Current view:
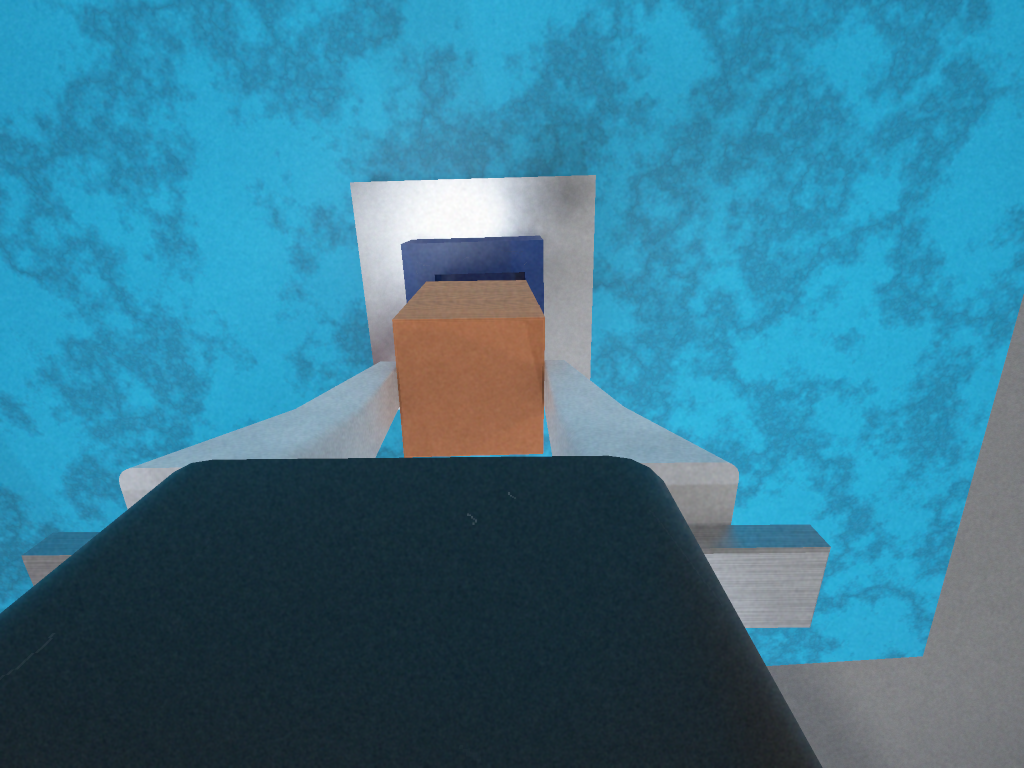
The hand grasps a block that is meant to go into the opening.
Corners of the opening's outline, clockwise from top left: (434, 274), (525, 272), (526, 358), (441, 361)
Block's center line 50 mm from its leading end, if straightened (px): (469, 364)
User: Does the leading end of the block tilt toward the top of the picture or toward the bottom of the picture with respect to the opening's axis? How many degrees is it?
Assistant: Down, 1.1°
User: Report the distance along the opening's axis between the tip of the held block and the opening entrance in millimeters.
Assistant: Hard to tell from nearly end-on: roughly 8 to 34 mm. A look from the side would settle it.
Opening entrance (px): (482, 317)
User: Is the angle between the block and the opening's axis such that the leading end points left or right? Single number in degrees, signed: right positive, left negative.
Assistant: -1.9
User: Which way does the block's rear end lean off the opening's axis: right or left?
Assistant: Right
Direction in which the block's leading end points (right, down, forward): [-0.04, -0.33, 0.94]
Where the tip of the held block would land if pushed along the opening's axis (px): (481, 315)
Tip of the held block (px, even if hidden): (477, 329)
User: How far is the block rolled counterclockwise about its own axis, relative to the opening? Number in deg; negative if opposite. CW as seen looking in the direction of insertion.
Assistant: -1.2
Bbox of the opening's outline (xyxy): [434, 272, 526, 361]
